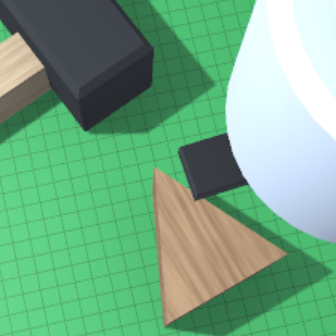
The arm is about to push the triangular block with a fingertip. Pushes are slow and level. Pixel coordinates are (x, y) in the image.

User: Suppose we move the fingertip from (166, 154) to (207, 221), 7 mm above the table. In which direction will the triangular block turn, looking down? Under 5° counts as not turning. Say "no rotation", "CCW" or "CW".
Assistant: no rotation
